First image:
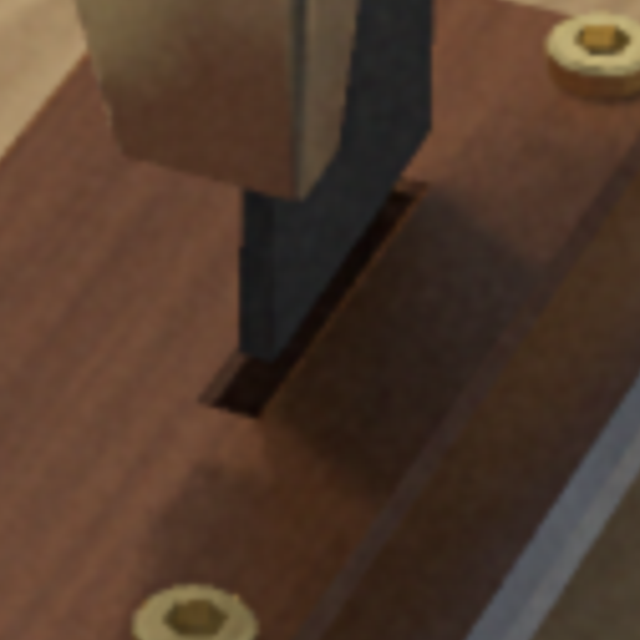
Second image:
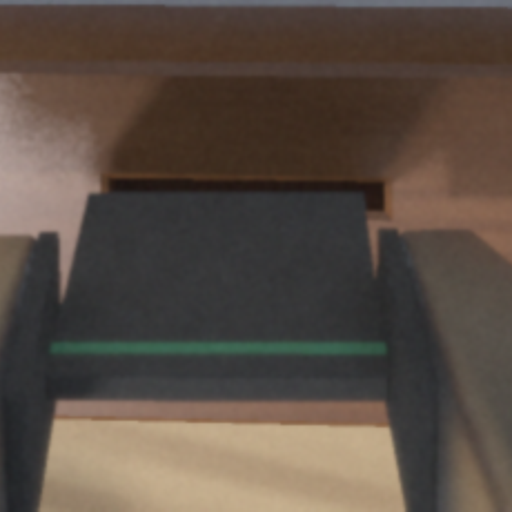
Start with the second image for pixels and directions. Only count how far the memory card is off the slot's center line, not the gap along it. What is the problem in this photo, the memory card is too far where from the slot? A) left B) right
A
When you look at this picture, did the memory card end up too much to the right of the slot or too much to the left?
left
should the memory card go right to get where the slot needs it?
yes
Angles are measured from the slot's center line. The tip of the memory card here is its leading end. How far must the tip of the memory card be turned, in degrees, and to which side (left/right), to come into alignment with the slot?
2 degrees, right
